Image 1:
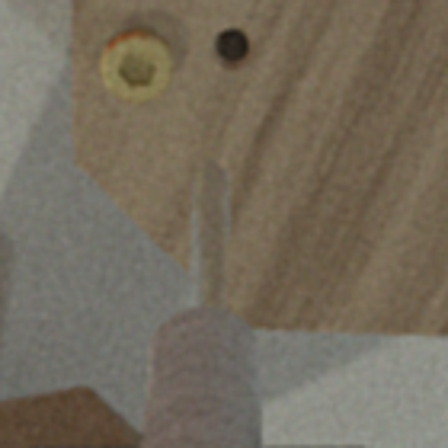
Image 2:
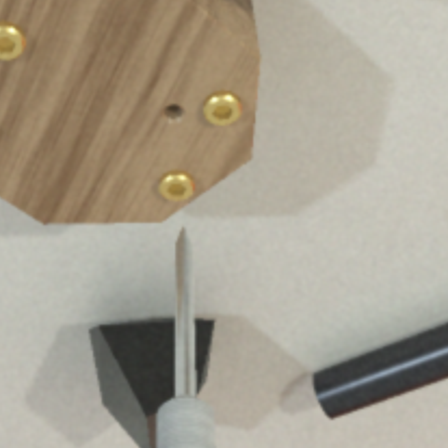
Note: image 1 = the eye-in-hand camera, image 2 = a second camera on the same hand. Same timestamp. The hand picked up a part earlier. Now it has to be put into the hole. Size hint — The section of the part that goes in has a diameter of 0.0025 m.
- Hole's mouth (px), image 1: (232, 47)
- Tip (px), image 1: (212, 160)
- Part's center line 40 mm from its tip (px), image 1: (203, 424)
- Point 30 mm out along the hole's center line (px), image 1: (216, 176)
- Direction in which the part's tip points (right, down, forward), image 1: [0.00, -0.47, 0.88]
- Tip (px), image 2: (183, 227)
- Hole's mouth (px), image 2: (173, 113)
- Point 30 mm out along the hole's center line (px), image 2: (181, 254)
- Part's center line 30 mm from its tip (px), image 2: (185, 403)
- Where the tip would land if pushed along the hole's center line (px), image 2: (176, 111)
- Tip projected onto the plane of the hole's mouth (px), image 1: (226, 53)
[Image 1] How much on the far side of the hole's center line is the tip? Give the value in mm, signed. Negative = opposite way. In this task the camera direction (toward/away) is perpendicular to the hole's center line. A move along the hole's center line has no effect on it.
1
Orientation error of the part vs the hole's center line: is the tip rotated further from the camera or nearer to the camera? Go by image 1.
Nearer
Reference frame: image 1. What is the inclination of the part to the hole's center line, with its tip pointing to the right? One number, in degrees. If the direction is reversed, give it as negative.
-2
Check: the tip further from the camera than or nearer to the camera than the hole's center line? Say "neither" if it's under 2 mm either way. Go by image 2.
neither
